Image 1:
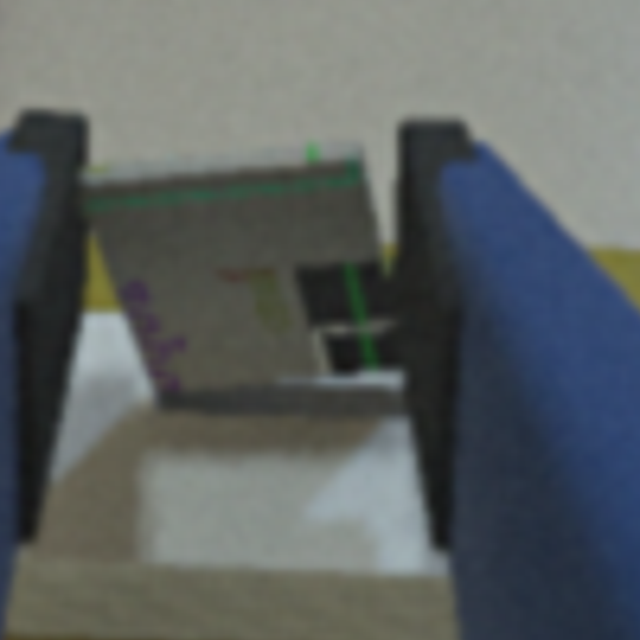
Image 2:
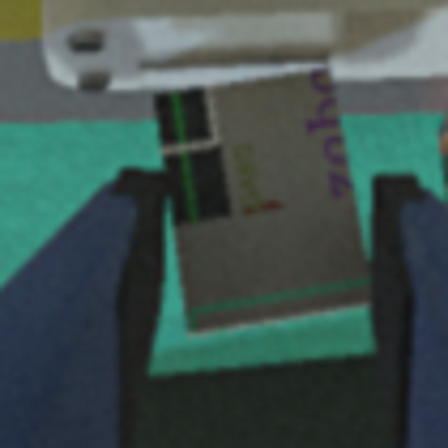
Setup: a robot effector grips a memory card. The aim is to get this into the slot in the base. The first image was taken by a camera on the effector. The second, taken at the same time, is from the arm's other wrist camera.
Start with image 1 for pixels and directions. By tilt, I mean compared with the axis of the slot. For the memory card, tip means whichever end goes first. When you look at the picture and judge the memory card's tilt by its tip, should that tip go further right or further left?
The tip should go further left.
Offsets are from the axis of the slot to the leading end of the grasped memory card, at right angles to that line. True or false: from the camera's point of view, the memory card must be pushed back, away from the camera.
False
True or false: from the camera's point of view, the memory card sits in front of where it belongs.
False
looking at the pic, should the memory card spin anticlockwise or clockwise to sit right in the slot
clockwise
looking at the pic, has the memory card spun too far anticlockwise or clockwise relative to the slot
anticlockwise
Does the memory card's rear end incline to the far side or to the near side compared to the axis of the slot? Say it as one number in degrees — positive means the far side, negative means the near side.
1.5
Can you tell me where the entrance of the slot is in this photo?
[288, 399]
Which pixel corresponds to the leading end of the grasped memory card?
[278, 373]
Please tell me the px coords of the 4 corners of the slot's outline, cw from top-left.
[156, 379], [424, 386], [424, 421], [152, 412]
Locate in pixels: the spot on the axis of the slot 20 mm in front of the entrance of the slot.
[274, 278]
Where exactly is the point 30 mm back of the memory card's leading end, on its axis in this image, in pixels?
[220, 176]
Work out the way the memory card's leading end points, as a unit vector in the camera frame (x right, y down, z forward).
[0.17, 0.70, 0.69]
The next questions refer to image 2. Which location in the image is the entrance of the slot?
[234, 62]
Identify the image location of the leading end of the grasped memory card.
[241, 82]
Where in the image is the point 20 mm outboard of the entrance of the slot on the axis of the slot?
[244, 209]
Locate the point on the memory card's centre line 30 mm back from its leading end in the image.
[279, 304]
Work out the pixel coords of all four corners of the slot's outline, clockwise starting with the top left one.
[138, 61], [331, 53], [327, 63], [139, 71]
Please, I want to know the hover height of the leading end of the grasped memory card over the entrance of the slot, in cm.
0.23 cm
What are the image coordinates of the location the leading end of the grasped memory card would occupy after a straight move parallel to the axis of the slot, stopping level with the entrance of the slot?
[240, 65]
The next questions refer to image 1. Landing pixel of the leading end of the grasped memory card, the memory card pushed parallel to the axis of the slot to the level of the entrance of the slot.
[280, 386]
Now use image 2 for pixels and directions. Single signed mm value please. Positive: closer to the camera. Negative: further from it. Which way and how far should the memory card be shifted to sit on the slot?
1.4
